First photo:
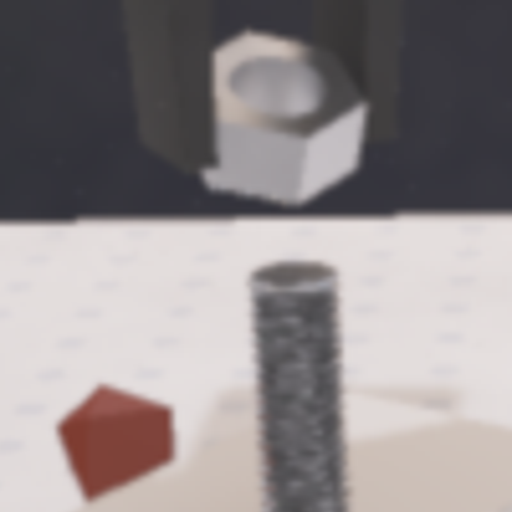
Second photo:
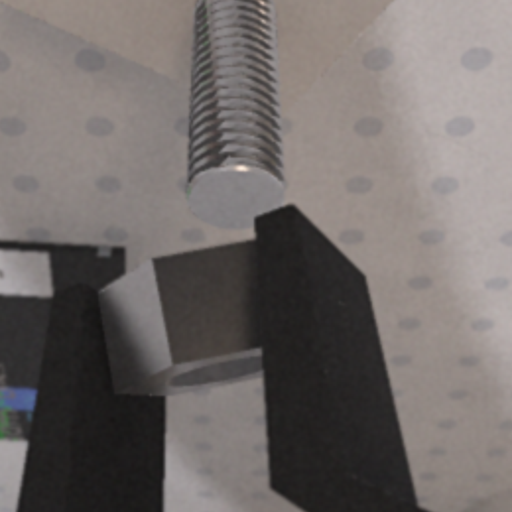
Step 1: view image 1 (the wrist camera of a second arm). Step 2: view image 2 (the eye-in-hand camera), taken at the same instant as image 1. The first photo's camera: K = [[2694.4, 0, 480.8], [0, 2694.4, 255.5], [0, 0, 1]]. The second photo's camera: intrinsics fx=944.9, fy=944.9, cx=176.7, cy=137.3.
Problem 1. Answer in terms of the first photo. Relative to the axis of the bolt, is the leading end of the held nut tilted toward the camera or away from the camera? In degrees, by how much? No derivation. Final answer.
23° away
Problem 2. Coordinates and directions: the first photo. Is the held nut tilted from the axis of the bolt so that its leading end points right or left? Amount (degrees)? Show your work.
Leading end at (267, 151)
10 mm back along its center line: (277, 86)
If it were straight, that would be at (263, 73)
The difference has a component of 13.5 px right
At about 8.1 px/mm, that's 13.5 / 8.1 = 1.7 mm
Its back end leans asin(1.7 / 10) = 10° that way, so its leading end points left
Answer: 10° left
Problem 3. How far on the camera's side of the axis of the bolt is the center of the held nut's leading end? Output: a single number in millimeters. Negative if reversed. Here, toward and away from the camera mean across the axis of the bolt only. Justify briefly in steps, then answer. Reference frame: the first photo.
The first photo: leading end at (267, 151), bolt at (293, 272)
The second photo: leading end at (204, 271), bolt at (235, 201)
Let g be the gap along the axis, d the offset away from the first photo's camera, and s the offset to the right in the first photo
s ≈ -2.3 mm
In the first photo it looks 15.4 mm out along the axis: 0.96 g + 0.3 d = 15.4
In the second photo it looks 7.2 mm out along the axis: 0.77 g - 0.63 d - 0.09 s = 7.2
Solving: g = 14.1 mm, d = 6.2 mm
Answer: -6.2
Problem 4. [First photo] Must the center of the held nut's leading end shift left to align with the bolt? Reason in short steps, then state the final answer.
Leading end at (267, 151), bolt at (293, 272)
Gap along the axis ≈ 14.2 mm
Pushed straight on, it lands at (274, 259)
Its miss has a component of 18.4 px left
Scale that way ≈ 7.96 px/mm
Offset = 18.4 / 7.96 = 2.3 mm
Answer: no
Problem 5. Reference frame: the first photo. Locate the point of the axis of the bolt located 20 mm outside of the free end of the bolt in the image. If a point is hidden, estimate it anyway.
(284, 117)
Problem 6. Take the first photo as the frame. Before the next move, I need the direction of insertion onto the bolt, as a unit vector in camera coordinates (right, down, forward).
[0.03, 0.96, 0.29]
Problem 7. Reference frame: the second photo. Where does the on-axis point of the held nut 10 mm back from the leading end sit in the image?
(225, 369)
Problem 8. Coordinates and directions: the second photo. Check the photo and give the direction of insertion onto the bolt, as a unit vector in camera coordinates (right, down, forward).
[0.04, -0.73, 0.69]
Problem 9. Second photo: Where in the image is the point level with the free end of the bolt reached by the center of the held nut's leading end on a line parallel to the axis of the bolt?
(207, 167)
